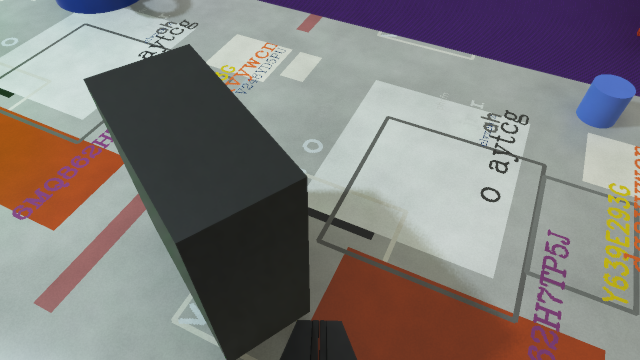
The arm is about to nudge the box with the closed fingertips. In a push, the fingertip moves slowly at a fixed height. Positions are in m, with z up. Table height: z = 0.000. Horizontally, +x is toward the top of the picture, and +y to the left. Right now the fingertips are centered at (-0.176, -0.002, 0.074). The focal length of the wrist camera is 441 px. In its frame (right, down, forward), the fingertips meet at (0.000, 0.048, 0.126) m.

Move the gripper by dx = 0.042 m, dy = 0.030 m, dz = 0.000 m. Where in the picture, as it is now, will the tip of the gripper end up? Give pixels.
(234, 224)

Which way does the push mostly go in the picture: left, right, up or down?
up

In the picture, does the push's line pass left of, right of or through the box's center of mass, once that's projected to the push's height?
Through it

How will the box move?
It slides along with almost no turn.

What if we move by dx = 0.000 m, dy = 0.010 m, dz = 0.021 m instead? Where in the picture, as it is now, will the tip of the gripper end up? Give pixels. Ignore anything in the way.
(280, 315)
